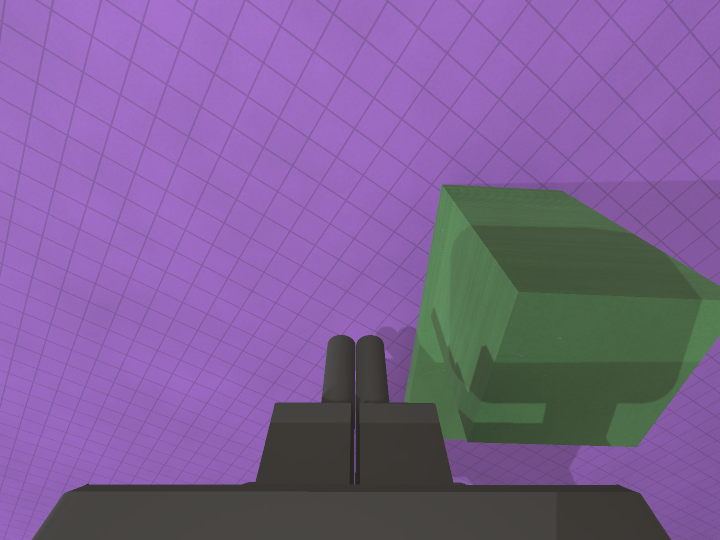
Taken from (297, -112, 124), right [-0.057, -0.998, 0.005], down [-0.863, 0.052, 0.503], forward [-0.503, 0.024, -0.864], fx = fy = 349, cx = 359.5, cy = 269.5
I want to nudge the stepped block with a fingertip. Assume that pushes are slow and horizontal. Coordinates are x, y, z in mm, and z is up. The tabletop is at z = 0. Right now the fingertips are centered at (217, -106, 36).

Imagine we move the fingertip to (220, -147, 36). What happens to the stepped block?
It slides along with almost no turn.
